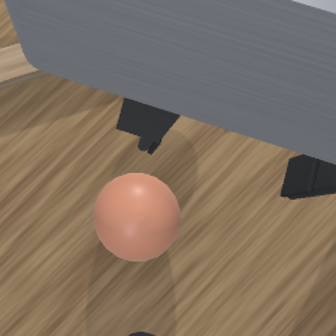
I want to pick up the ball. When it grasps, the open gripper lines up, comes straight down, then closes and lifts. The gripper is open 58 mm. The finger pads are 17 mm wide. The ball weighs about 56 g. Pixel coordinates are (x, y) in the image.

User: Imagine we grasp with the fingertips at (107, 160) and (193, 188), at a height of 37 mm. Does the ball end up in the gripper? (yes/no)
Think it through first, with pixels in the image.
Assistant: Way in: clear.
The fingers overlap it by 11 mm from their tips.
They meet a corner or a slope.
That's too steep for friction to hold.
Answer: no
